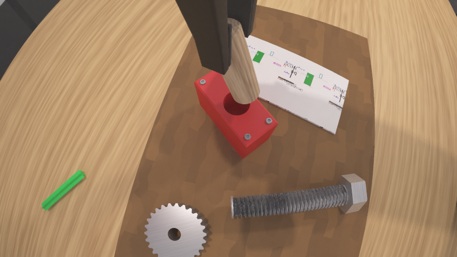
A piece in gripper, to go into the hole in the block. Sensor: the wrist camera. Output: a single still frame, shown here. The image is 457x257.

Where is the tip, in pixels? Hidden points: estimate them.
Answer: [246, 92]
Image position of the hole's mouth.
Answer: [236, 102]
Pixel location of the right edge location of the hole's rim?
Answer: [250, 104]
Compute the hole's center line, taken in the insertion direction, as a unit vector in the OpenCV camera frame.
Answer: [0.00, 0.33, 0.95]
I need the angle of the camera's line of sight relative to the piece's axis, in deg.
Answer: 34.9°
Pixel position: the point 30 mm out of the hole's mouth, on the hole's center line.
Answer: [238, 82]
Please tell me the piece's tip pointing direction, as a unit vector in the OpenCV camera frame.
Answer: [0.27, 0.40, 0.88]
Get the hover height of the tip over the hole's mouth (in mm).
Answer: 15.0 mm
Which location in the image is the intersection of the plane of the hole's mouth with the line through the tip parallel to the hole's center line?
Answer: [244, 101]
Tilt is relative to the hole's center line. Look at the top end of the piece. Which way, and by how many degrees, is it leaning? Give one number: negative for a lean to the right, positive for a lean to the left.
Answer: +16.2°
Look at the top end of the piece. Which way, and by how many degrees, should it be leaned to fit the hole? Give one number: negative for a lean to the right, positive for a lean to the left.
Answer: -16.2°
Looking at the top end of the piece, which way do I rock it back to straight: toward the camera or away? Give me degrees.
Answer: Toward the camera, 3.1°
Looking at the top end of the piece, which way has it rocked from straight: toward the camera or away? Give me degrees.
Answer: Away from the camera, 3.1°
